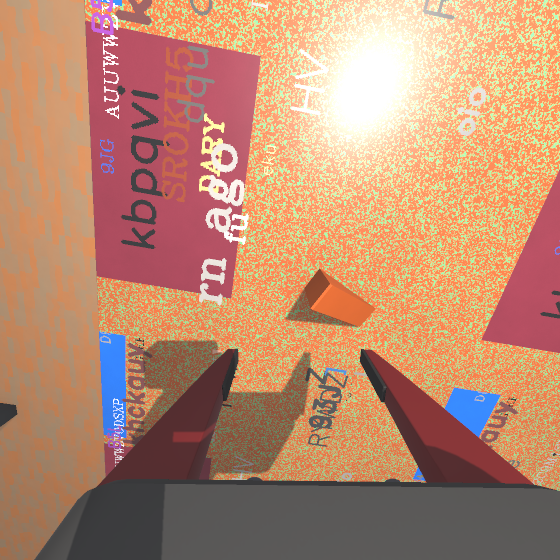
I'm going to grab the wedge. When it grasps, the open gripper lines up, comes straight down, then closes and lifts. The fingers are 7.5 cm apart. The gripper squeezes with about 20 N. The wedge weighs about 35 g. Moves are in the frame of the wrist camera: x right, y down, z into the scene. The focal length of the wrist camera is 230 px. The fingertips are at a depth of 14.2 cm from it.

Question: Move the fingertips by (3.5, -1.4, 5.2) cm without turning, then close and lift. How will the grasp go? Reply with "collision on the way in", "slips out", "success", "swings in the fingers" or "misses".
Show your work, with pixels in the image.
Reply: Open fingertips: (290, 318) and (379, 318)
Their height above the table: 2.2 cm
Way in: clear.
The fingers overlap it by 0.8 cm from their tips.
They meet a corner or a slope.
That's too steep for friction to hold.
Answer: slips out

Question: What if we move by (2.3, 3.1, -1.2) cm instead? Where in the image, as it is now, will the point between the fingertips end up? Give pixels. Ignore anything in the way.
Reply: (340, 417)

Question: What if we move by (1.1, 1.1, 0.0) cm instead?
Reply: (316, 372)

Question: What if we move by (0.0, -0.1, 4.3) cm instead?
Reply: (294, 335)

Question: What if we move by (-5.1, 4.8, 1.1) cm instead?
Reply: (221, 421)

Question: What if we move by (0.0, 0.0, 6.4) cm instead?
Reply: (293, 331)

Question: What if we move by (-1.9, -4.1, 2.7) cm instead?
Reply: (270, 287)

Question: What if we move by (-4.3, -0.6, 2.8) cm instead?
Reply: (237, 334)

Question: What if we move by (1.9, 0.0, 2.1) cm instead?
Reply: (323, 344)
